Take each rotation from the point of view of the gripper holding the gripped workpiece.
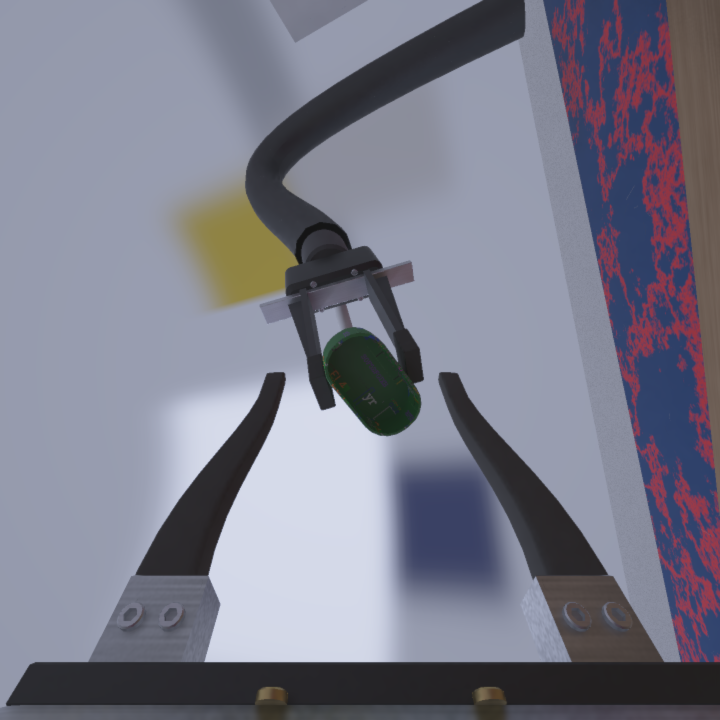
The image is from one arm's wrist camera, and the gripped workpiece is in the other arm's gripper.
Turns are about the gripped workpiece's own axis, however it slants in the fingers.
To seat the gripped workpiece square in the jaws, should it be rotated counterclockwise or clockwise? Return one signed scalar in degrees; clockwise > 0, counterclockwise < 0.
-21
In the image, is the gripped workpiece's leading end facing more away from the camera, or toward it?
Toward
